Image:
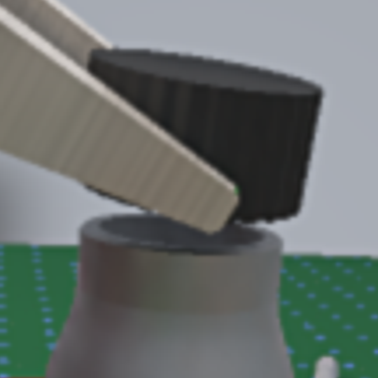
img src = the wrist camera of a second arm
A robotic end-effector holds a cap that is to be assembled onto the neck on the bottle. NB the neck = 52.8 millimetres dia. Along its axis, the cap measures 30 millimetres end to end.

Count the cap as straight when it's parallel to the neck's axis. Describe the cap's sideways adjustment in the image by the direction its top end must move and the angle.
Left, 5°

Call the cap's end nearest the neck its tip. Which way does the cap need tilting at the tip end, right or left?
Right

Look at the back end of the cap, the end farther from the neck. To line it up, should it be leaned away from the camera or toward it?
Away

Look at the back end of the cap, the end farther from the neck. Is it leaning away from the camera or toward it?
Toward it

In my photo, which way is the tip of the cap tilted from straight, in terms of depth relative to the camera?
Away from the camera
